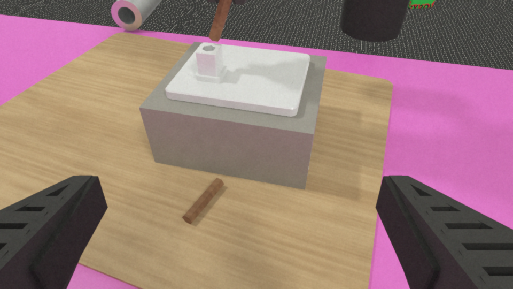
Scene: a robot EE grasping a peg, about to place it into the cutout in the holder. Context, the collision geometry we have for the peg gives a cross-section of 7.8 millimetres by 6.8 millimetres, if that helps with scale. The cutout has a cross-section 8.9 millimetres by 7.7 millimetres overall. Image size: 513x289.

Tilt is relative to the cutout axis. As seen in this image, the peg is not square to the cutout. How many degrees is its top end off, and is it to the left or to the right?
20 degrees, to the right

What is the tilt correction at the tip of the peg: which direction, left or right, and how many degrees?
Right, 20°

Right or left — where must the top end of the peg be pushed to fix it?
It must be pushed to the left.

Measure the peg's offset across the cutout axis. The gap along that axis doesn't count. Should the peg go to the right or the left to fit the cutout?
It should go to the left.

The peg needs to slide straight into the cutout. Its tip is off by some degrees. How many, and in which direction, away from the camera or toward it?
7 degrees, away from the camera.

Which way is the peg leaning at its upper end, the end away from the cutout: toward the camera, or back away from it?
Toward the camera

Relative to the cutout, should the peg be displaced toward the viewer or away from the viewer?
Toward the viewer

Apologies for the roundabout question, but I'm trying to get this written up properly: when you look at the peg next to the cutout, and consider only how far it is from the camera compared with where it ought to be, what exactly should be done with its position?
Move it closer to the camera

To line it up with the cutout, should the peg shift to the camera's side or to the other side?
the camera's side
